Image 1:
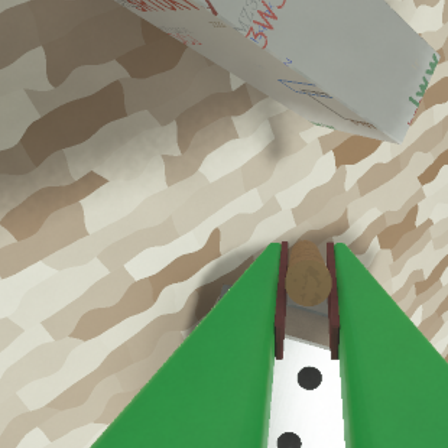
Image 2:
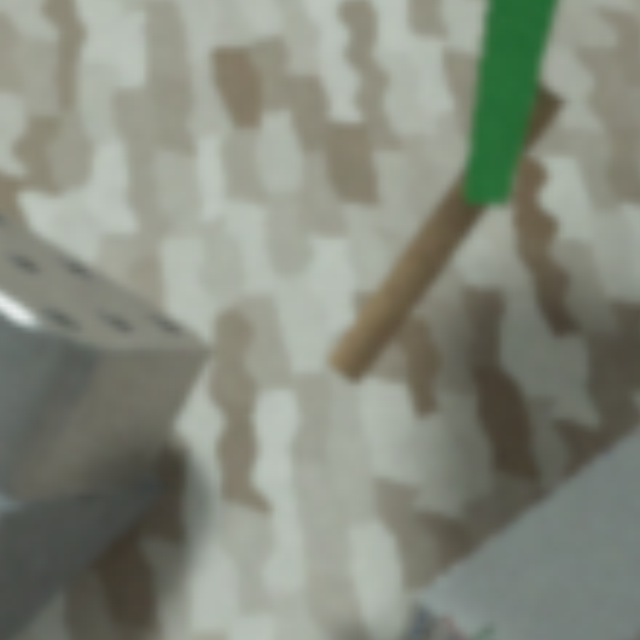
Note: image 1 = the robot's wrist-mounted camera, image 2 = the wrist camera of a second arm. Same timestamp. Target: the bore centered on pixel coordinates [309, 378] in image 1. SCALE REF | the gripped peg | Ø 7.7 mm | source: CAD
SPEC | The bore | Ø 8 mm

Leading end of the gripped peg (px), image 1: (305, 254)
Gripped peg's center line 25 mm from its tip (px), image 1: (306, 263)
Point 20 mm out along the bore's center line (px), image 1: (309, 409)
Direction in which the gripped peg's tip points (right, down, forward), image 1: [0.01, -0.04, 1.00]
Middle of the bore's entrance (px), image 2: (116, 322)
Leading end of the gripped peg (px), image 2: (342, 372)
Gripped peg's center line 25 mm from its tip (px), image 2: (427, 255)
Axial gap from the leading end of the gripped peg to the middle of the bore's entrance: 11.6 mm
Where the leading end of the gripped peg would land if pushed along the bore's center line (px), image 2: (310, 427)
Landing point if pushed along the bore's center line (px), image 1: (305, 246)
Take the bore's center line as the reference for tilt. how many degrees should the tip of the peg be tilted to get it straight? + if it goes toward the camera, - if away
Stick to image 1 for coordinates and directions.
+6.4°
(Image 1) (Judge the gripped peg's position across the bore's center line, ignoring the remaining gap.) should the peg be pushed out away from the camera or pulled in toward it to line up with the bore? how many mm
pushed out away from the camera, 41.3 mm
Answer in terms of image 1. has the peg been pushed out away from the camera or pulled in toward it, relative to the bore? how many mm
pulled in toward the camera, 41.3 mm
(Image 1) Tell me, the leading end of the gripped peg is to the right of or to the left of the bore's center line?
Left
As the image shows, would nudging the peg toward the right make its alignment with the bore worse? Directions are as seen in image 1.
No
